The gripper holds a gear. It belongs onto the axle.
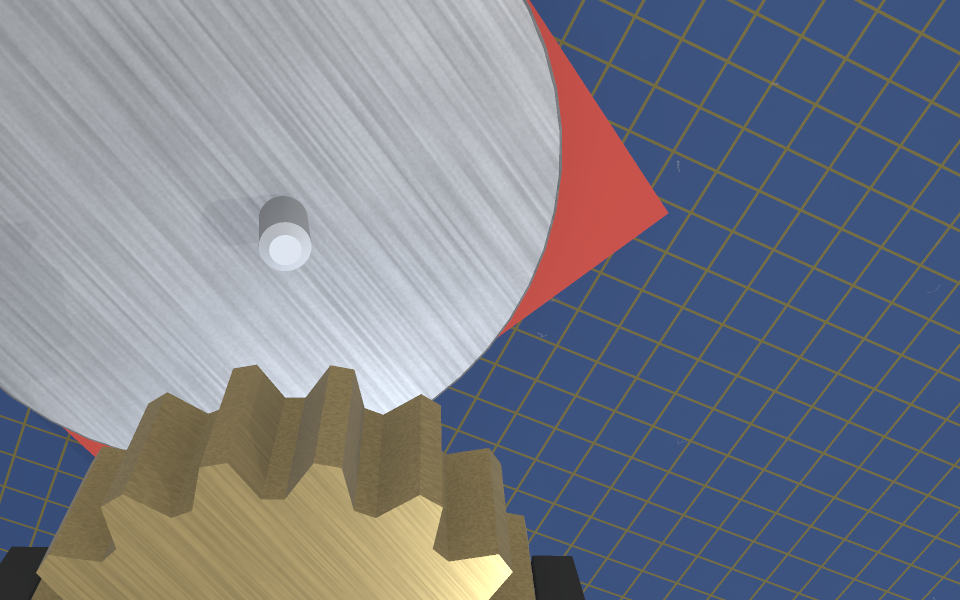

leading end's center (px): (303, 560)
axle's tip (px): (285, 250)
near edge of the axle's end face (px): (284, 235)
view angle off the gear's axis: 40 degrees
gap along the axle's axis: 89.0 mm
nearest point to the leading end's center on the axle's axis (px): (301, 495)
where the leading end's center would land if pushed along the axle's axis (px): (286, 294)
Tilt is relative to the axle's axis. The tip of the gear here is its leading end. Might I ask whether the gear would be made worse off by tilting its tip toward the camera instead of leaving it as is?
Yes
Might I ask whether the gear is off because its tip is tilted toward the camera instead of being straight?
Yes
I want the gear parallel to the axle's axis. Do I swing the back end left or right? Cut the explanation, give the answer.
right
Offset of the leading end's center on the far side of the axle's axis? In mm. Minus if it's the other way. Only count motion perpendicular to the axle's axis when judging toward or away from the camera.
+9.4
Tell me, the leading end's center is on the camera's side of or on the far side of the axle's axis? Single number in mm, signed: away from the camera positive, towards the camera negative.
+9.4
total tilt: 9 degrees
